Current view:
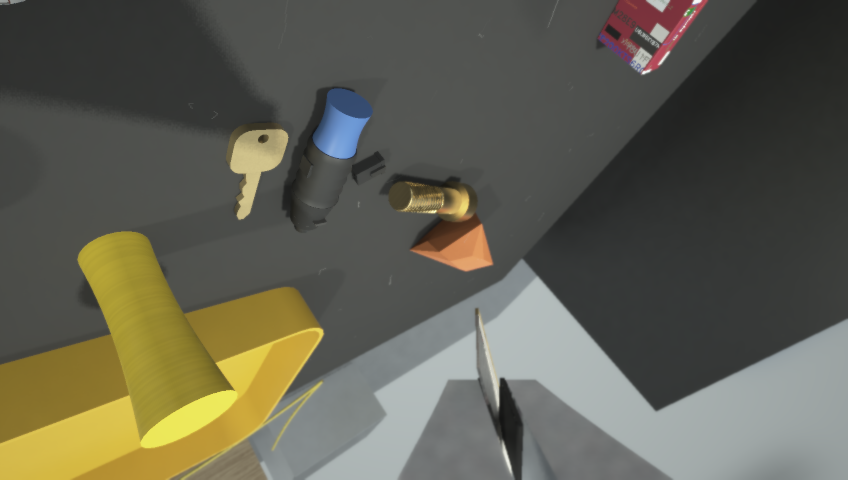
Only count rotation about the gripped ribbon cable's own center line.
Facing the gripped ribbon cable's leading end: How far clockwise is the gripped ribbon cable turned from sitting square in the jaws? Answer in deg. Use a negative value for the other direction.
16
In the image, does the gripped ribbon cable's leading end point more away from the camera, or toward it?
away
